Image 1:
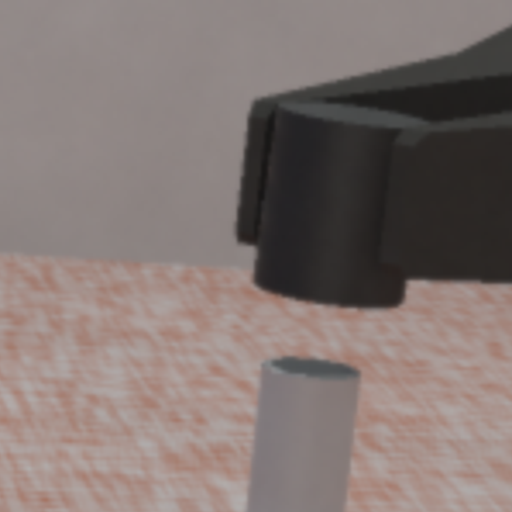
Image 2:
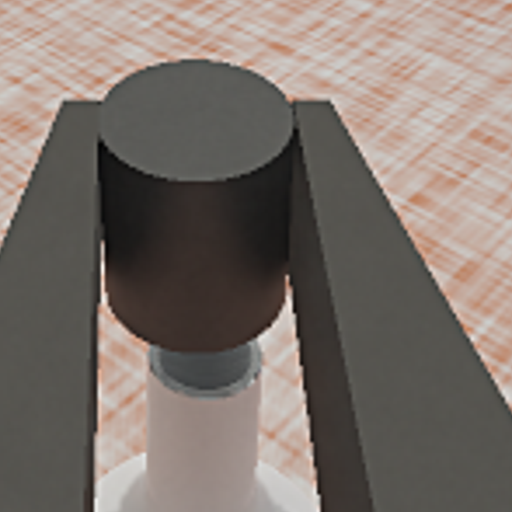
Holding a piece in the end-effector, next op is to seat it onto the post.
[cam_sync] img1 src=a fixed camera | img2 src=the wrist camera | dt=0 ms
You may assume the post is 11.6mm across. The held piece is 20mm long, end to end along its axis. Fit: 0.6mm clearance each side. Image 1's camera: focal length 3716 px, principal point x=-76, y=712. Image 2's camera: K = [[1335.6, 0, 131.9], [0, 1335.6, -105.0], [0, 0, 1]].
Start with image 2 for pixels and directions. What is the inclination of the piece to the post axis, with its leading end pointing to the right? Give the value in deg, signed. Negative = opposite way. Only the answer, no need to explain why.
1
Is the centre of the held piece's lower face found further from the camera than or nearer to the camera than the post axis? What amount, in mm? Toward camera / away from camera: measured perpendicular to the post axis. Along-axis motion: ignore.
Nearer, 0.1 mm
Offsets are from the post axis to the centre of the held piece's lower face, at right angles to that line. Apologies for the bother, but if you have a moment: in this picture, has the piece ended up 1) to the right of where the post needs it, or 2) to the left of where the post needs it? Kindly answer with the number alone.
2
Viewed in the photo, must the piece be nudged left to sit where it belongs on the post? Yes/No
No
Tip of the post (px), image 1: x=311, y=367
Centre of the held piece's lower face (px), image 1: x=327, y=293
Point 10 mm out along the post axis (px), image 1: x=320, y=281
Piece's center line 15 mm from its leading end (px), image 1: x=347, y=162
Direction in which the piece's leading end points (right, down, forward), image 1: [-0.12, 0.95, 0.28]
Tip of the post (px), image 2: x=204, y=353
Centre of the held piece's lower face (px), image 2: x=195, y=285
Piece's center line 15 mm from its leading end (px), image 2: x=195, y=163
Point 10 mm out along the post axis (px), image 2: x=207, y=275
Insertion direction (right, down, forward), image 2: [0.00, 0.90, 0.44]
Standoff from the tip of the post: 8.7 mm
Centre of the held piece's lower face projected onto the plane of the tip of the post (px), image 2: x=193, y=353
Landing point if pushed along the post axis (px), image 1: x=319, y=369
